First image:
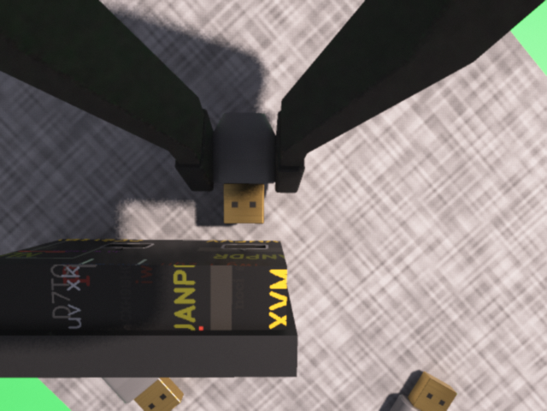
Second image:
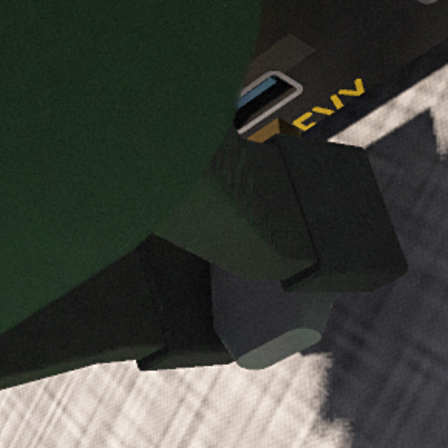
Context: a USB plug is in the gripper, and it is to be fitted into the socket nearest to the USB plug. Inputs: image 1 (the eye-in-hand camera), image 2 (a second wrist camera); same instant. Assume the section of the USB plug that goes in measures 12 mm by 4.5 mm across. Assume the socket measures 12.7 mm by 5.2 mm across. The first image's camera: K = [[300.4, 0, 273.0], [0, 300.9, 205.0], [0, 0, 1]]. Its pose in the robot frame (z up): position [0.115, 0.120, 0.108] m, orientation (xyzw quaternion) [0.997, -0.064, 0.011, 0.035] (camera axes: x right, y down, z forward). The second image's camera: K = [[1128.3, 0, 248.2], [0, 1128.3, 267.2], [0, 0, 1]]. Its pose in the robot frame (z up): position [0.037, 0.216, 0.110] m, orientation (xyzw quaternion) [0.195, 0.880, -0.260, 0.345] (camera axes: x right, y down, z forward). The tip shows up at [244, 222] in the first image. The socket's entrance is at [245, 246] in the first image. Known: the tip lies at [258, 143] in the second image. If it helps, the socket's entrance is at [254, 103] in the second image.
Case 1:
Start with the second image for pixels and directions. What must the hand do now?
It's lined up and straight, so guide it straight in.
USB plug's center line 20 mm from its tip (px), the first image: [244, 156]
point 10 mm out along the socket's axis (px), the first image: [245, 214]
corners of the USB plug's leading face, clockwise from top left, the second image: [217, 157], [278, 115], [300, 129], [240, 169]
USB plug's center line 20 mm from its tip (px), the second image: [270, 265]
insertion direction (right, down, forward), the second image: [-0.07, -0.85, 0.52]
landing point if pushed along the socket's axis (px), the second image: [255, 102]
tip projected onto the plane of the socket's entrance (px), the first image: [244, 246]
